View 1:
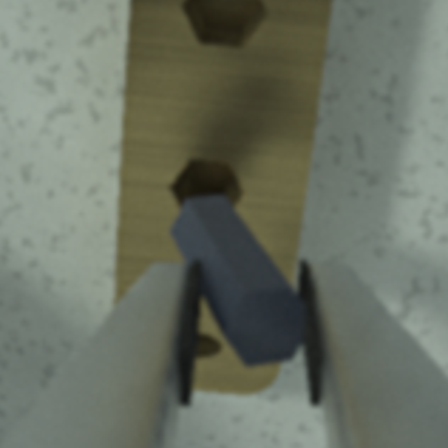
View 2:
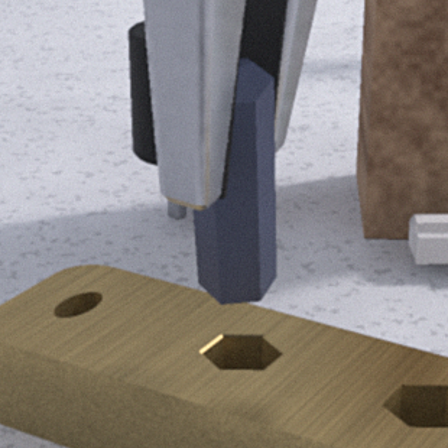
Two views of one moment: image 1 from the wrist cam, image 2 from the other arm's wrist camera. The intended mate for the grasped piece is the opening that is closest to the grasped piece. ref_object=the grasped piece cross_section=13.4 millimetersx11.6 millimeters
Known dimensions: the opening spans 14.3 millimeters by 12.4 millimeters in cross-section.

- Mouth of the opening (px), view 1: [207, 191]
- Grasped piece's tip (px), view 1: [206, 227]
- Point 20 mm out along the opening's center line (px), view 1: [201, 239]
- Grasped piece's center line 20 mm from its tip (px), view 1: [234, 272]
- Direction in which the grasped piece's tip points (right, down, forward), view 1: [-0.26, -0.27, 0.93]
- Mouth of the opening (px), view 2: [242, 351]
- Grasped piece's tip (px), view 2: [237, 280]
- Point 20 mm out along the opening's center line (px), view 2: [242, 247]
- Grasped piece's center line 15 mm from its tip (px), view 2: [234, 210]
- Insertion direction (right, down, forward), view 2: [-0.02, 0.88, 0.48]
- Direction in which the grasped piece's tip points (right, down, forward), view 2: [0.01, 0.70, 0.71]
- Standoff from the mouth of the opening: 14.0 mm
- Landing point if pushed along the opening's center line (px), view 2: [237, 352]
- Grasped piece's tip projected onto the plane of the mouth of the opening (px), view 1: [210, 195]

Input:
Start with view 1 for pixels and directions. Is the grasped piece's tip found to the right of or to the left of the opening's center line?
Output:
Right

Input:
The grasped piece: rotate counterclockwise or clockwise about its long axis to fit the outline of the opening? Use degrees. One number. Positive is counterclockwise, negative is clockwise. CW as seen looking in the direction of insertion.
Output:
-6

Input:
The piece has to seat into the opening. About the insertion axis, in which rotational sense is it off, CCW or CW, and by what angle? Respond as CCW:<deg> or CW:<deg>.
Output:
CCW:6

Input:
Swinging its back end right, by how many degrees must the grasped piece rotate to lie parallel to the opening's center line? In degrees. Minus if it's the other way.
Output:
-15

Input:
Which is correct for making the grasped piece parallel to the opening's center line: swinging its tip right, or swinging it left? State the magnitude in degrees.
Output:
15° right

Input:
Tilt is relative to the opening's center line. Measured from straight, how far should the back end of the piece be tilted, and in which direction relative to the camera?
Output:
7°, away from the camera

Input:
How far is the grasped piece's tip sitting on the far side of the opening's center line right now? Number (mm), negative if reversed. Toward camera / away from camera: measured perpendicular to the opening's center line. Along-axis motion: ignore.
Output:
0.6

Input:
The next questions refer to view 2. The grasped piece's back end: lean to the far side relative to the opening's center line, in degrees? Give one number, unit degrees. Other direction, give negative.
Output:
-16

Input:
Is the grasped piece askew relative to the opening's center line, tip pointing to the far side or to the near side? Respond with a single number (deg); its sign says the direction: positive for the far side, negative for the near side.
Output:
16
